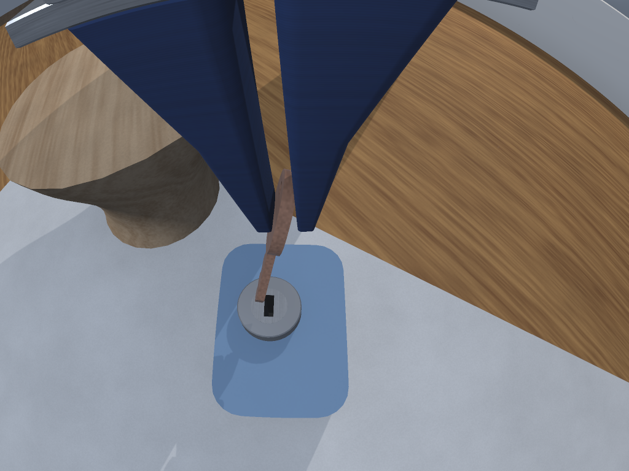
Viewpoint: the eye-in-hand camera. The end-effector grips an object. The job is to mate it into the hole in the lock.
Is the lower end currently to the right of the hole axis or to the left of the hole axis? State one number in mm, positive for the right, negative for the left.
-3.0
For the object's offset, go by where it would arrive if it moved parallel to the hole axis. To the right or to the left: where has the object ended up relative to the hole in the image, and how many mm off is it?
To the left, 3.0 mm
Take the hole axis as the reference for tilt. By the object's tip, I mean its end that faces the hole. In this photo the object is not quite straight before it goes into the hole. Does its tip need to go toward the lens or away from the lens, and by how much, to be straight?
Away from the lens, 28°
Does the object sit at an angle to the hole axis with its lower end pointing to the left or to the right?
Left
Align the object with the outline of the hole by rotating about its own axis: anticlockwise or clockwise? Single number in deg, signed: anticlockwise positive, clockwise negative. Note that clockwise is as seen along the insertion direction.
0
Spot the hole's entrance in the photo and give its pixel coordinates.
(269, 305)
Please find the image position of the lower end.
(258, 300)
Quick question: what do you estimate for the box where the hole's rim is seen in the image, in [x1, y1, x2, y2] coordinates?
[263, 295, 274, 316]
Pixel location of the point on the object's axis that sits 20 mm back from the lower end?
(270, 252)
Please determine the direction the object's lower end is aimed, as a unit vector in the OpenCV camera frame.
[-0.27, 0.87, 0.42]
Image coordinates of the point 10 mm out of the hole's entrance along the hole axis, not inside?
(267, 296)
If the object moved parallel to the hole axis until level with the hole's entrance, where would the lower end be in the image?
(260, 305)
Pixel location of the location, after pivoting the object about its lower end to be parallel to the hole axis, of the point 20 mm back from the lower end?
(252, 277)
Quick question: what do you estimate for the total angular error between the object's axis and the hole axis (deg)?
35
